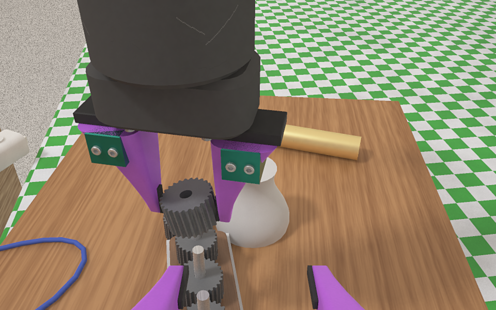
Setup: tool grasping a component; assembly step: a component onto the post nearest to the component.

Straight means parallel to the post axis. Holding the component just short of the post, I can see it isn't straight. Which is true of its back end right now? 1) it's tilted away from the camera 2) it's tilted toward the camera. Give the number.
1
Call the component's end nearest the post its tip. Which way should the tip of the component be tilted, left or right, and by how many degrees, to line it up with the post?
Left, 11 degrees
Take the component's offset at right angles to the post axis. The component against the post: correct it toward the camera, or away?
away
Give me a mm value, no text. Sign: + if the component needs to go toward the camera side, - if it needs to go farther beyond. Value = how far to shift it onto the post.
-4.6
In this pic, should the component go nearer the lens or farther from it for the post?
Farther
